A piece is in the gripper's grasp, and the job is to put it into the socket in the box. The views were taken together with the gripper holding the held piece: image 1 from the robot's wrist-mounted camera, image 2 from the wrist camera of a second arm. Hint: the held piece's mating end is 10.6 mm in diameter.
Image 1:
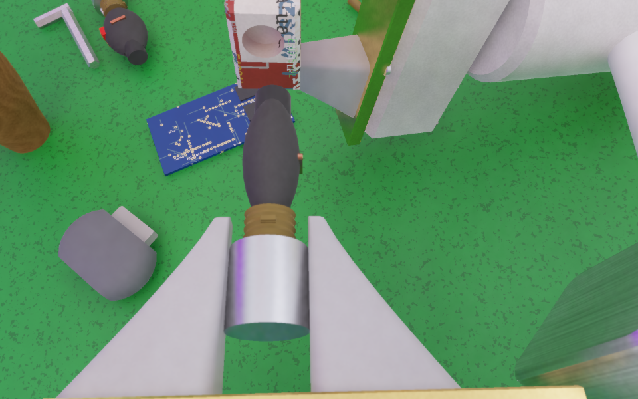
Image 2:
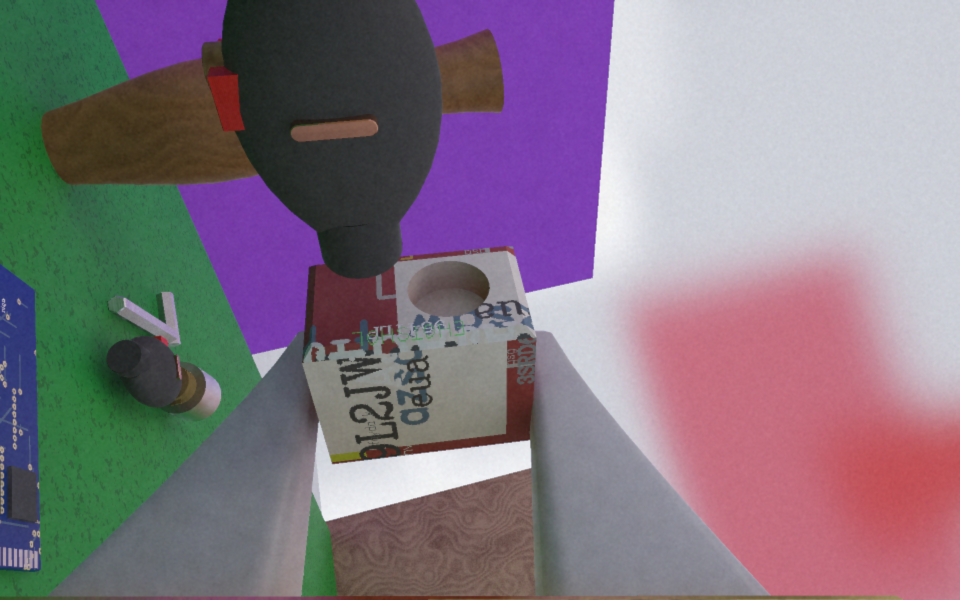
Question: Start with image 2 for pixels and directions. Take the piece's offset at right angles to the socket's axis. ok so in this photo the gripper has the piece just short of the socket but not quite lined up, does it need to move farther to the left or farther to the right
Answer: farther to the right
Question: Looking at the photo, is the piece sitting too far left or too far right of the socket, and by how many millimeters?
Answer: Too far left, 11.2 mm
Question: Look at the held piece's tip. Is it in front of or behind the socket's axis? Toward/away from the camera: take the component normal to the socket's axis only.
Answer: In front
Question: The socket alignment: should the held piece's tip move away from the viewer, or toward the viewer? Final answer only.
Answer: Away
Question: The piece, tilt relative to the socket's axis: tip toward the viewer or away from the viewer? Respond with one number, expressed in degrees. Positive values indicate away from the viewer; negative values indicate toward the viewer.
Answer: 1
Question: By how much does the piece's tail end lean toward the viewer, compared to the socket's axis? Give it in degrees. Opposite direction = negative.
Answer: 1
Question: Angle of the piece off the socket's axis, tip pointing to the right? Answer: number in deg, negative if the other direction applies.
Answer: 0
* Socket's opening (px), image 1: (263, 42)
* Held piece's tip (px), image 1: (273, 96)
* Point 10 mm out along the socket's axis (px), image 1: (261, 68)
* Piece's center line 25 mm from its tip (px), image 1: (271, 168)
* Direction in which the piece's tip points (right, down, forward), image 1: [-0.03, -0.88, 0.48]
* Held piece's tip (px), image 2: (363, 252)
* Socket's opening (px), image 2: (448, 287)
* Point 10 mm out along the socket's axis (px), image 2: (444, 234)
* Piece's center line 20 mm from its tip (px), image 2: (340, 119)
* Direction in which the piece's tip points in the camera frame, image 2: [0.01, 0.71, 0.71]
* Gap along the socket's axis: 10.3 mm
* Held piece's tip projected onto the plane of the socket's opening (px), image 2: (372, 308)
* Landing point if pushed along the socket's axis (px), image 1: (274, 70)
